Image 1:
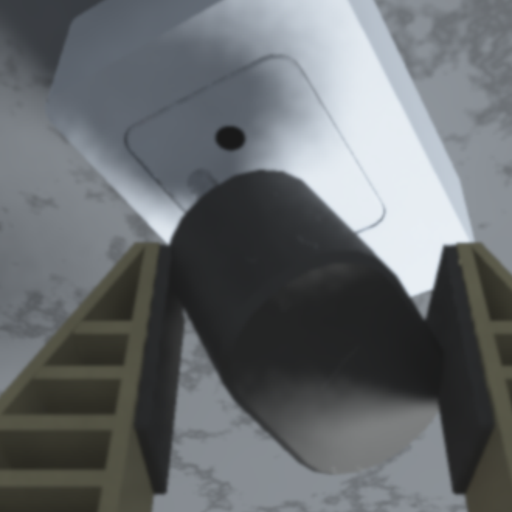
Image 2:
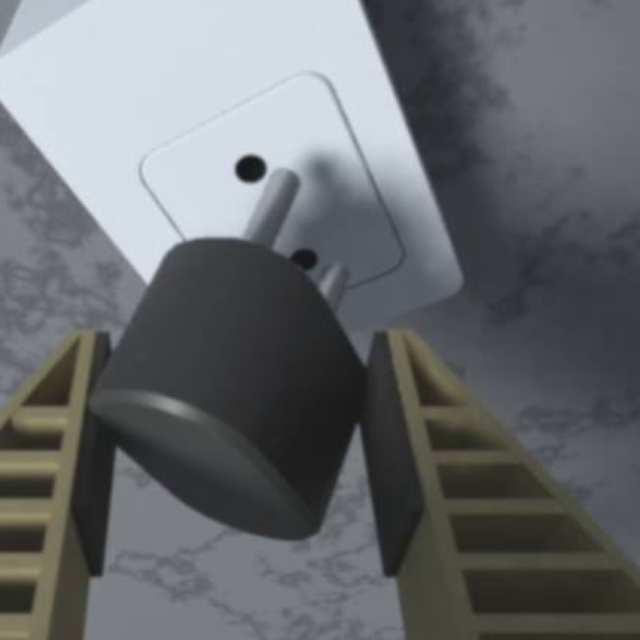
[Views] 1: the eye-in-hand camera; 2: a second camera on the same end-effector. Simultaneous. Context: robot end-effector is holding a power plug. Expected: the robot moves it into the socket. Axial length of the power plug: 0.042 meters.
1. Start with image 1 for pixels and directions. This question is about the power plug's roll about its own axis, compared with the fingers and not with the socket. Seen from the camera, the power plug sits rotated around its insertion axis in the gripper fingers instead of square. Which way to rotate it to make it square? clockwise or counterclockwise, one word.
clockwise
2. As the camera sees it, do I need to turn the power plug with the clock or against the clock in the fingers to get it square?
with
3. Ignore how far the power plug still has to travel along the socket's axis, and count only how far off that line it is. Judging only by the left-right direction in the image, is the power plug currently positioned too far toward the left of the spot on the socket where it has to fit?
Yes
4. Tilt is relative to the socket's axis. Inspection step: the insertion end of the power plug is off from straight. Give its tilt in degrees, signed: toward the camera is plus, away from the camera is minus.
-16°
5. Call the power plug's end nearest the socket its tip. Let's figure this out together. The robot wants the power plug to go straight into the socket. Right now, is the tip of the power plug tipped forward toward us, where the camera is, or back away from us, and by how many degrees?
Back away from us, 16 degrees.
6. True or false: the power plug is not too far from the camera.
False
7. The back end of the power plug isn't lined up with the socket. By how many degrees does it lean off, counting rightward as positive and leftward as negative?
+20°
